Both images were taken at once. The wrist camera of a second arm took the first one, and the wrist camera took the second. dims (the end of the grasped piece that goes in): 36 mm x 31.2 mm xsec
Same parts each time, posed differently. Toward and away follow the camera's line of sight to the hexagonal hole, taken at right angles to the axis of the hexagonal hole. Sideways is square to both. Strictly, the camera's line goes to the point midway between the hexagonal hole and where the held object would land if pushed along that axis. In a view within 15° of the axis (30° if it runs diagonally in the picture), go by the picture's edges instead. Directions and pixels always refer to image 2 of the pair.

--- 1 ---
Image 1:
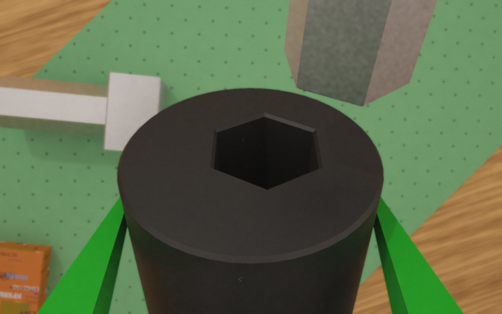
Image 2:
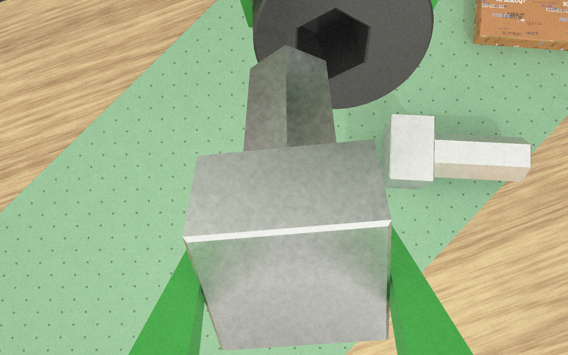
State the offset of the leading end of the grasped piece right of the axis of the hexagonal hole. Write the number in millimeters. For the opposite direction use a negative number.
-21

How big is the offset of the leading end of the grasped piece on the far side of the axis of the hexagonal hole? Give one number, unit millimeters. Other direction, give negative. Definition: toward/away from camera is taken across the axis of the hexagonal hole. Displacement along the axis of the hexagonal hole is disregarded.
-5

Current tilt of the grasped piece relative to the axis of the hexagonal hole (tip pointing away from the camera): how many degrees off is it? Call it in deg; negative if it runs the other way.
5

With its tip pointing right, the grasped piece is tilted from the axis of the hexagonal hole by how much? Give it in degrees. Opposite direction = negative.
2

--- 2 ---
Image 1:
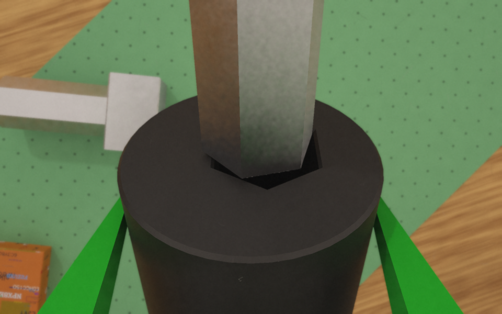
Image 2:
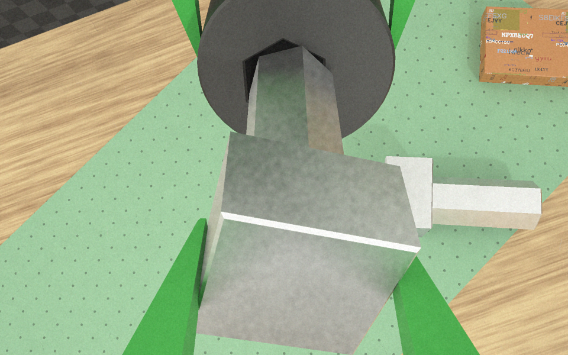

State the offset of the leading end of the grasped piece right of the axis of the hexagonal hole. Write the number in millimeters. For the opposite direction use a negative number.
2

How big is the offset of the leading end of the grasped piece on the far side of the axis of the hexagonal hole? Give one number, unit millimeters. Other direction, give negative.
0

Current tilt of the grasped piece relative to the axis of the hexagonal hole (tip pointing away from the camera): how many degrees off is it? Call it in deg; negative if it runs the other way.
0

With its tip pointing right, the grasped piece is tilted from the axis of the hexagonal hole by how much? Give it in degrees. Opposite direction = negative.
0

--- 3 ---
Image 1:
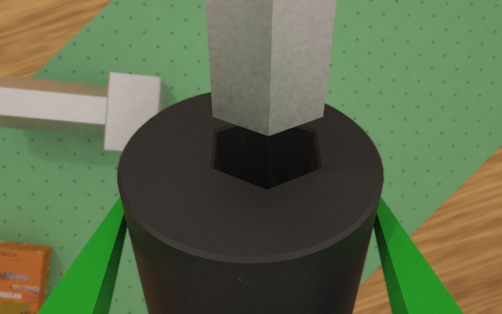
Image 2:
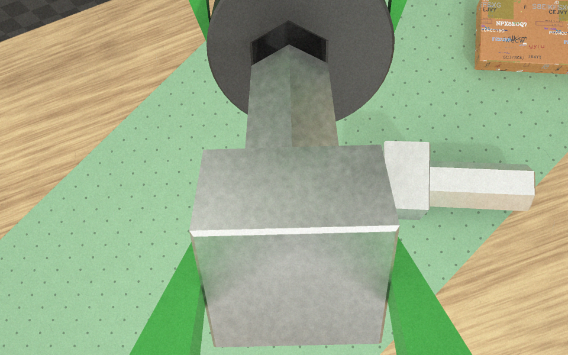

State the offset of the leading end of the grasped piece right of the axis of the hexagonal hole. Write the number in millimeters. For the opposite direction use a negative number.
0

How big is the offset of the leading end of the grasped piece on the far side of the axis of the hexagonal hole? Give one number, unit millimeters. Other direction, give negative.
0

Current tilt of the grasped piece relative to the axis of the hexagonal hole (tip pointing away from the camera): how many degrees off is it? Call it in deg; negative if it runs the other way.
0

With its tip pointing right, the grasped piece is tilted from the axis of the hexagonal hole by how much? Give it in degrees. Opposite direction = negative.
0

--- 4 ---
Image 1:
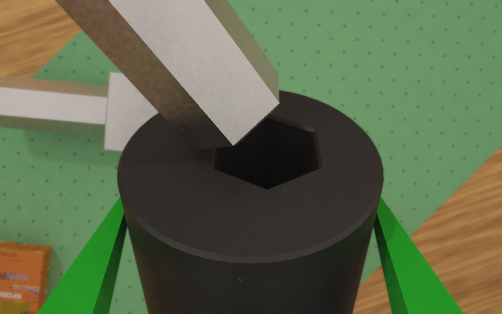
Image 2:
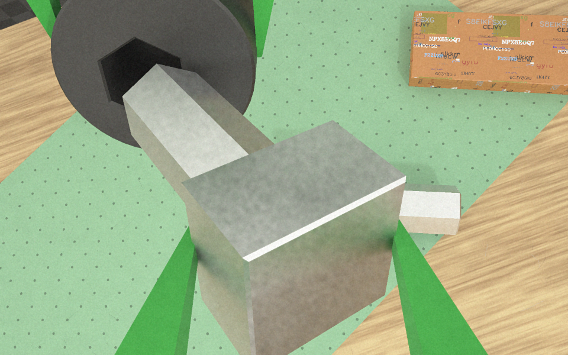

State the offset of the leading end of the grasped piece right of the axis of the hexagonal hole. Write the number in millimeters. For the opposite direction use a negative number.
10

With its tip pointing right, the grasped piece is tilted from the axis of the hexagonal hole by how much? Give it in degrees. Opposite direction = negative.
-31
